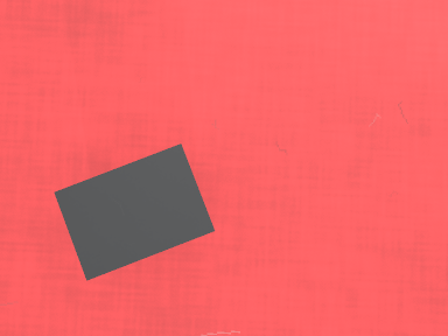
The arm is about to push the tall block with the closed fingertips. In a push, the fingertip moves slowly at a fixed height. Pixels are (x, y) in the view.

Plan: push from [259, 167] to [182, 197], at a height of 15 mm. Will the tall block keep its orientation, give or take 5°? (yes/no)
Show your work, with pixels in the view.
In the view, it goes mostly left.
The center of mass is at [142, 211].
The push's line passes through the center of mass.
Pushing left, through the center of mass, slides it with almost no turn.
Answer: yes
